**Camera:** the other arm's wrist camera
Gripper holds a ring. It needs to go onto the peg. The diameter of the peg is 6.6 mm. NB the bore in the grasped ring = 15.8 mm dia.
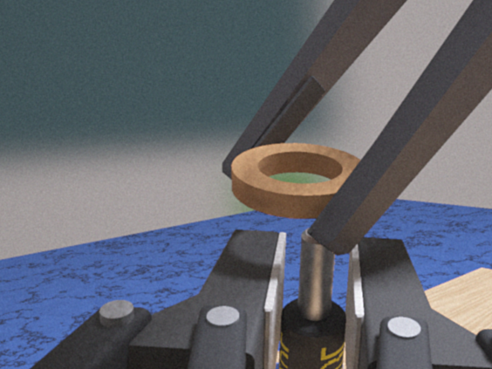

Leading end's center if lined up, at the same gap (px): [321, 196]
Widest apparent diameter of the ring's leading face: 135 px
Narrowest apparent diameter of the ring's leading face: 56 px
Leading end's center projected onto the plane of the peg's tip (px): [297, 223]
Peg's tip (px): [318, 232]
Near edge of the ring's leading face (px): [296, 219]
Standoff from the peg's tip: 7.3 mm

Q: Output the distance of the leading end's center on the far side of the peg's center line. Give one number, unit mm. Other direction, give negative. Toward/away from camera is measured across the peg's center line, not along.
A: +3.0

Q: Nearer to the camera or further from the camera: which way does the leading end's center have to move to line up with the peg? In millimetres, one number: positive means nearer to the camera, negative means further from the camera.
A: +3.0
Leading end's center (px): [299, 188]
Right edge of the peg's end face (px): [332, 233]
